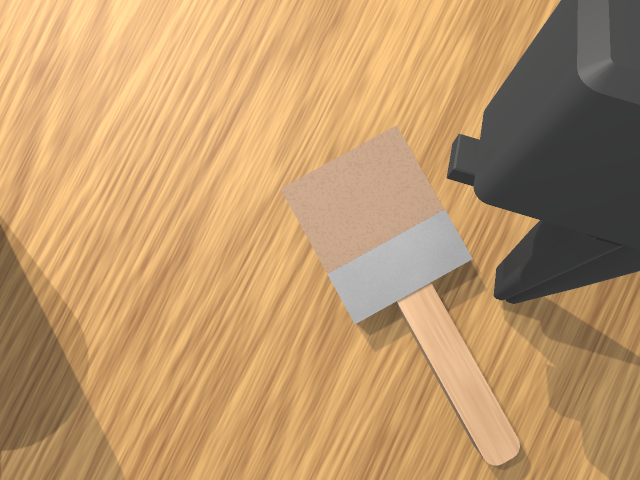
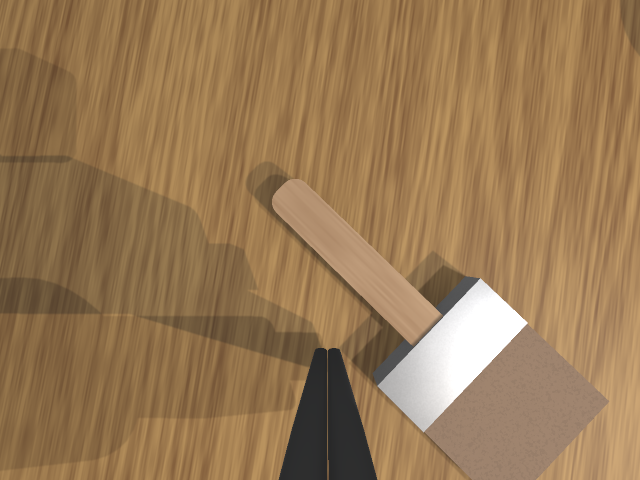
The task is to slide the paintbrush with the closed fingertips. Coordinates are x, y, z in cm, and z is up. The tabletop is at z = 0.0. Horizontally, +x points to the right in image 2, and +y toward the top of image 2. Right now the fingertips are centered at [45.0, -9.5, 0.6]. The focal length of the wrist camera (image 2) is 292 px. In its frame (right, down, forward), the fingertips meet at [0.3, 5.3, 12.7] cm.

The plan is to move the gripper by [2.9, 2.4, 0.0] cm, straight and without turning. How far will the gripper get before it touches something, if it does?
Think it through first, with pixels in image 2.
Path of the gripper's tip: [327, 362] to [393, 306]
Height above the table: 0.6 cm to 0.6 cm
After 2.3 cm, a finger hits the paintbrush at [381, 314].
Answer: About 2.3 cm

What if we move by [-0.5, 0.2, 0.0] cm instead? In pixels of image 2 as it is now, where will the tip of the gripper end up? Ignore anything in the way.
[316, 356]

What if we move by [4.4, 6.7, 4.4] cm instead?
[475, 187]

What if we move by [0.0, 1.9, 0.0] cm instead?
[327, 319]

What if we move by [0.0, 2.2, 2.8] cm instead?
[327, 326]

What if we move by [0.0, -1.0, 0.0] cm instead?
[328, 385]
